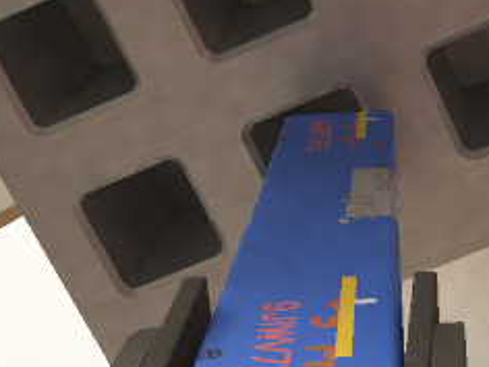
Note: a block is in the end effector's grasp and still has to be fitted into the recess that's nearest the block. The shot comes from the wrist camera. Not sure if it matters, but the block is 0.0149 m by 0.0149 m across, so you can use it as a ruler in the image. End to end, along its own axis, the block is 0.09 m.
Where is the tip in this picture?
(342, 165)
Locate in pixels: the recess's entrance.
(321, 157)
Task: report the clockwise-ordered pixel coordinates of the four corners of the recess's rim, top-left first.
(244, 129), (349, 85), (396, 185), (293, 227)
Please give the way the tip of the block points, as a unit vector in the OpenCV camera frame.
[-0.07, -0.21, 0.97]
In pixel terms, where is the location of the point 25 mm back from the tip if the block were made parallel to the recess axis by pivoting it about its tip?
(325, 238)
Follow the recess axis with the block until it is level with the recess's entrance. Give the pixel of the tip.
(345, 152)
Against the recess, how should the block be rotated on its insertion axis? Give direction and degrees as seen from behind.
Anticlockwise 21°
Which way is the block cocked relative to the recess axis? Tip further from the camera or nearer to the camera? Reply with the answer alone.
further
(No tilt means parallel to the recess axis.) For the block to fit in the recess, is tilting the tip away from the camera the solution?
No
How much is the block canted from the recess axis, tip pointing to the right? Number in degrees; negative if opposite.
-1
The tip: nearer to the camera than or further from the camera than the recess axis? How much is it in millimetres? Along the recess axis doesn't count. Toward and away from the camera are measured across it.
2 mm nearer
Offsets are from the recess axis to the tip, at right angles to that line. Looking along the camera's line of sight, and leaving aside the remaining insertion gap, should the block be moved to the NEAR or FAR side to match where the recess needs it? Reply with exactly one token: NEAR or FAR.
FAR
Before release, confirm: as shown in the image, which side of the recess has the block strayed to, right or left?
Right
